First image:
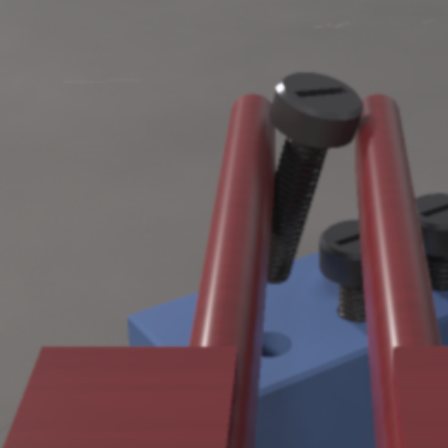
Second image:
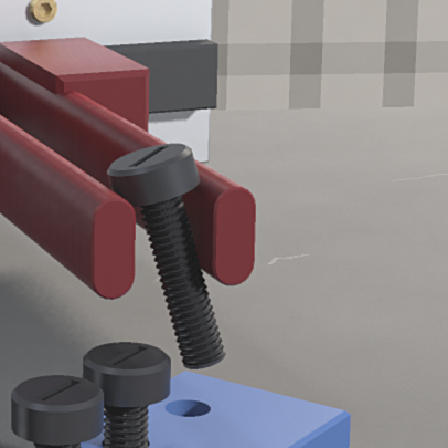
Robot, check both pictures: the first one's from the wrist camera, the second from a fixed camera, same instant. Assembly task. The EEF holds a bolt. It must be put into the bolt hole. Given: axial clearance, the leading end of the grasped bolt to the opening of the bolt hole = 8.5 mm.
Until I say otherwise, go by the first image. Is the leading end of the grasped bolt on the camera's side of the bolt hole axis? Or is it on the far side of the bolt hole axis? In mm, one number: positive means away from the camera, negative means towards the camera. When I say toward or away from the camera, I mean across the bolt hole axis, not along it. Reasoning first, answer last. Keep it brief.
The first image: leading end at [268, 271], bolt hole at [269, 344]
The second image: leading end at [204, 360], bolt hole at [187, 408]
Let g be the gap along the axis, d the offset away from the first image's camera, and s the offset to the right in the first image
s ≈ 0.1 mm
In the first image it looks 9.8 mm out along the axis: 0.84 g + 0.55 d = 9.8
In the second image it looks 6.3 mm out along the axis: 0.93 g - 0.33 d - 0.17 s = 6.3
Solving: g = 8.5 mm, d = 4.8 mm
Final answer: 4.8
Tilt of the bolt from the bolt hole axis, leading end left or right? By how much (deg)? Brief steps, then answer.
Leading end at [268, 271]
20 mm back along its center line: [304, 150]
If it were straight, that would be at [266, 138]
The difference has a component of 37.3 px right
At about 7.64 px/mm, that's 37.3 / 7.64 = 4.9 mm
Its back end leans asin(4.9 / 20) = 14° that way, so its leading end points left
Final answer: Left, 14°
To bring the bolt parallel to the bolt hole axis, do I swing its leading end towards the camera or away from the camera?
Towards
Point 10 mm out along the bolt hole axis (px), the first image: [268, 280]
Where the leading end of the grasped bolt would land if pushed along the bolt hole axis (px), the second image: [203, 421]
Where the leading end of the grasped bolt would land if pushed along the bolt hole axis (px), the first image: [269, 324]
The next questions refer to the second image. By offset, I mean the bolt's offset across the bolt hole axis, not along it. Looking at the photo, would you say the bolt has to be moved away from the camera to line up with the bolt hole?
Yes
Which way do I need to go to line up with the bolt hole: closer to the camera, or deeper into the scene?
Deeper into the scene.
